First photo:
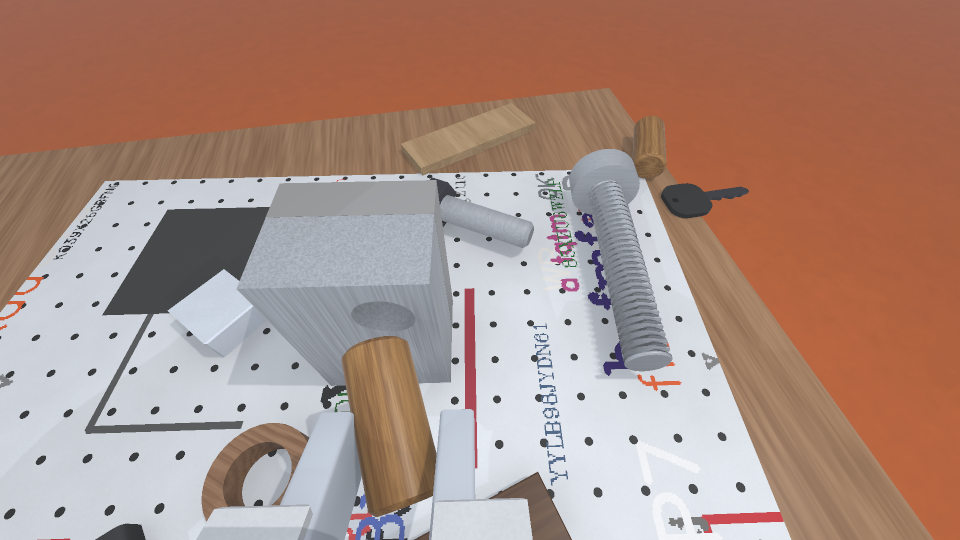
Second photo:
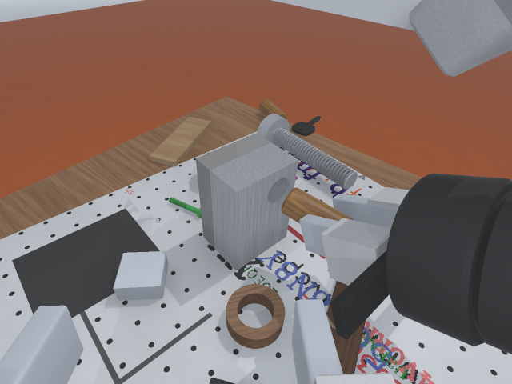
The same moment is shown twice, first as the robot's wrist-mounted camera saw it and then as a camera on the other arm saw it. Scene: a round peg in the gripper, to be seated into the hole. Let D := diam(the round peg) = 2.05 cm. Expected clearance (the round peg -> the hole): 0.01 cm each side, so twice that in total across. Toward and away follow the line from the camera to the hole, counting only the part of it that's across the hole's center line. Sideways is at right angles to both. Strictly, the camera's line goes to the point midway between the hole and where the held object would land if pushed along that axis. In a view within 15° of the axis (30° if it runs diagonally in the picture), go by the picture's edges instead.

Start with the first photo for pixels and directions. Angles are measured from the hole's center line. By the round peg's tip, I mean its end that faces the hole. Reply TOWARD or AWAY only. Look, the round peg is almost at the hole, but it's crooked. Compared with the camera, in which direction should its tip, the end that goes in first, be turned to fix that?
AWAY

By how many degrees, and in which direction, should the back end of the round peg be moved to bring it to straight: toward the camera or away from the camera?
5°, toward the camera

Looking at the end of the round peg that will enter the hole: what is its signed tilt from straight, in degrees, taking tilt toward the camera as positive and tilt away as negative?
5°

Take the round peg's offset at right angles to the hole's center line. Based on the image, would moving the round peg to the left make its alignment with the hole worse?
Yes

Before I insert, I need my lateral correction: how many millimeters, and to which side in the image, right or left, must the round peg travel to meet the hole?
1.4 mm, right

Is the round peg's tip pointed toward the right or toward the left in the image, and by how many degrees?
Toward the left, 19°

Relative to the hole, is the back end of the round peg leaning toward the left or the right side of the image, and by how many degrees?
Toward the right side, 19 degrees

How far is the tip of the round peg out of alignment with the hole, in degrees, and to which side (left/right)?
19 degrees, left
